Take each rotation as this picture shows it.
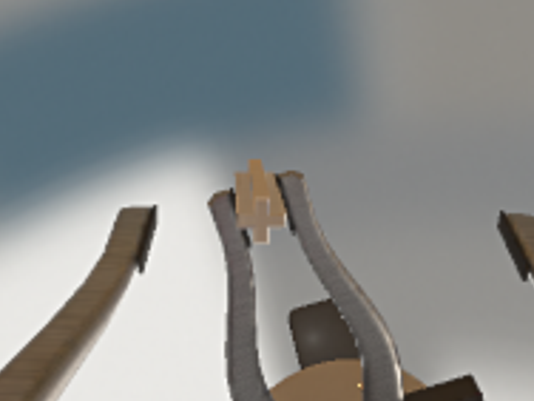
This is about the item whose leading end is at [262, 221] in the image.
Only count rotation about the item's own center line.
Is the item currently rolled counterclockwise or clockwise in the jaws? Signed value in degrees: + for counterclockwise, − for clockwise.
-17.5
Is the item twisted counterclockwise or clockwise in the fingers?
Clockwise
